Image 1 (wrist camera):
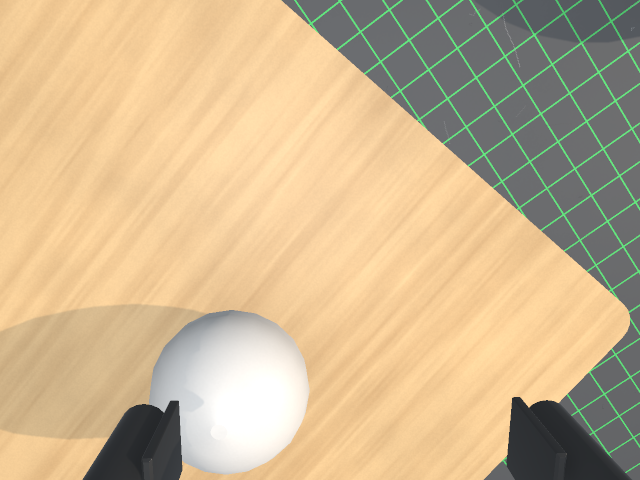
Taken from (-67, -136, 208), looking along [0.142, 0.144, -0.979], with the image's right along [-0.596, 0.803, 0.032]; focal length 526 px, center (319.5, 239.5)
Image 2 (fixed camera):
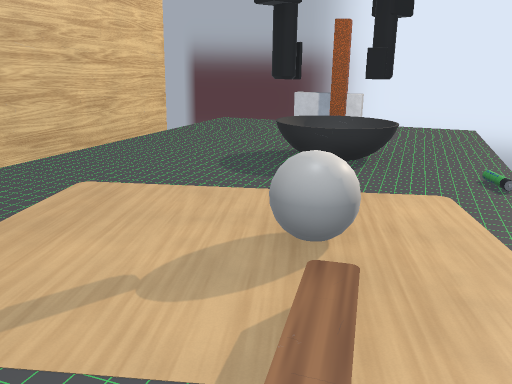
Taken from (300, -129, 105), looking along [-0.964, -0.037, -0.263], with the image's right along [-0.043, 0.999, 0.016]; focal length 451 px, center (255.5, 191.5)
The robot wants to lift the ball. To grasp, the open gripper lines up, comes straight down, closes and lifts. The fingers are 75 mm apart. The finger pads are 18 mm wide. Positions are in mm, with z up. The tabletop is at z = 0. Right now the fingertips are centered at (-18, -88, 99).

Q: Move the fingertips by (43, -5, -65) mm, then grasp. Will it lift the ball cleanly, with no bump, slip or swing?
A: Yes
